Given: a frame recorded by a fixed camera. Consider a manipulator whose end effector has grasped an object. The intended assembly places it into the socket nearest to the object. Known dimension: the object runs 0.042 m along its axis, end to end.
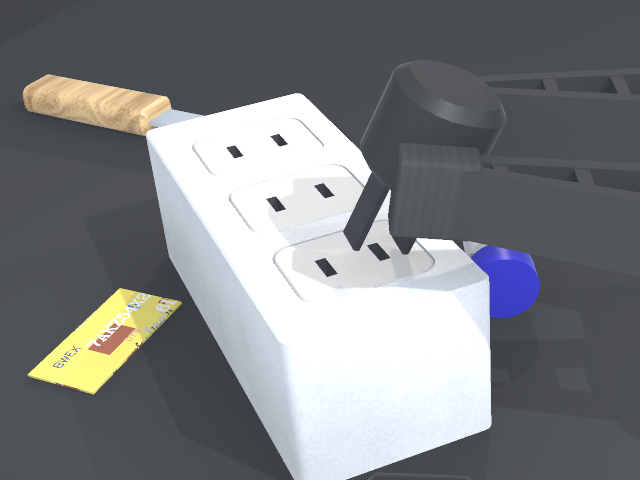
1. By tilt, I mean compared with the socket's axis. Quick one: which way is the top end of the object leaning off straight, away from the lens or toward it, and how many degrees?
Toward the lens, 3°
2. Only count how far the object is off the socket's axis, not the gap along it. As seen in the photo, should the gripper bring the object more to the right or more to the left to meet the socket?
It should bring it more to the left.
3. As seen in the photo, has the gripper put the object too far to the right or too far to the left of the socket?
It has put it too far to the right.
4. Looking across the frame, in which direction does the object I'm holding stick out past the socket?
To the right.
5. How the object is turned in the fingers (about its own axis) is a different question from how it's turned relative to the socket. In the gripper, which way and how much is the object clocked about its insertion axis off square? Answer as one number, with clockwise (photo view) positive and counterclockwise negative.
-22°
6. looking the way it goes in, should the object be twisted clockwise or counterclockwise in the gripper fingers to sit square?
clockwise
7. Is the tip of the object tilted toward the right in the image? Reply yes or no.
no
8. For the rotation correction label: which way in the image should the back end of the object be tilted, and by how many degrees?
Left, 26°
